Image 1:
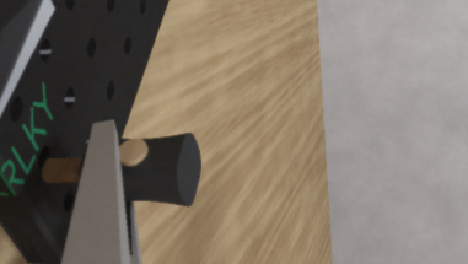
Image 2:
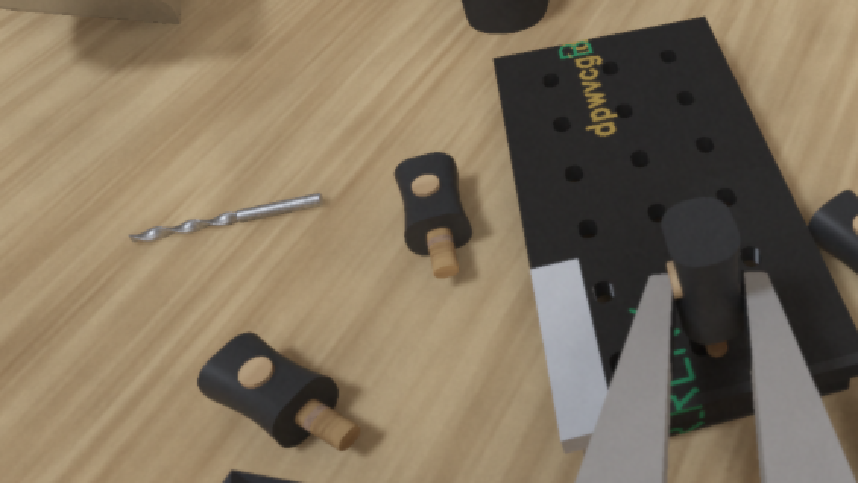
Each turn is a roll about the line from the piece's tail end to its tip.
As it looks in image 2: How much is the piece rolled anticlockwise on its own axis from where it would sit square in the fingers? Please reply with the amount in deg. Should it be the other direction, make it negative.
13
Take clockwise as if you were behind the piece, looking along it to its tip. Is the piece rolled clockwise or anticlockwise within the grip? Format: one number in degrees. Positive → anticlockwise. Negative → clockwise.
13
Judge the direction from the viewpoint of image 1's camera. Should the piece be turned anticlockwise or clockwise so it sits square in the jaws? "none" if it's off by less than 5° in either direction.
Clockwise
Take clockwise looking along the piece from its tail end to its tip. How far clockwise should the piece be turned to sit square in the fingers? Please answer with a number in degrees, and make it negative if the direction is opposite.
13
